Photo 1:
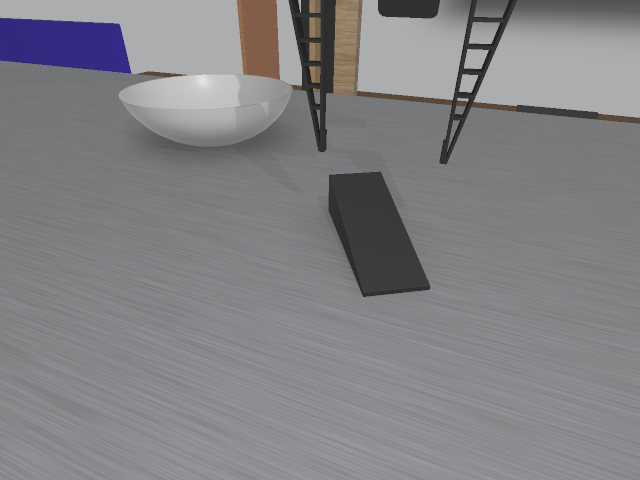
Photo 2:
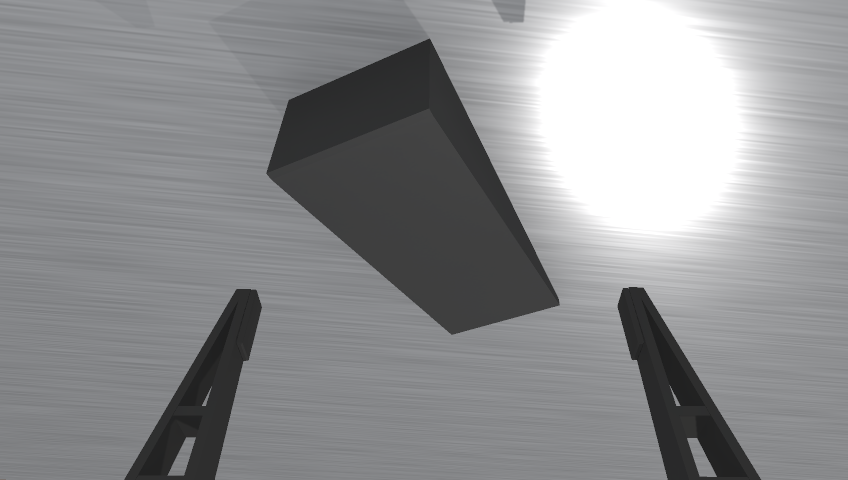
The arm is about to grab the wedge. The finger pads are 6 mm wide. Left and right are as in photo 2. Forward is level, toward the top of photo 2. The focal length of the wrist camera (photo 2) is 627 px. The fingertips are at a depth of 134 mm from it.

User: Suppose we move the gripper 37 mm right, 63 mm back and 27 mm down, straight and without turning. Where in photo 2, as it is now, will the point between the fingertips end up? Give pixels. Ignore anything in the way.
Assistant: [552, 362]

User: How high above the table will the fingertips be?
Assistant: 27 mm

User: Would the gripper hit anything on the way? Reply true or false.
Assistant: false

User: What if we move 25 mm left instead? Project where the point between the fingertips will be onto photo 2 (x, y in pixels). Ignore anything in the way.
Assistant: [323, 297]
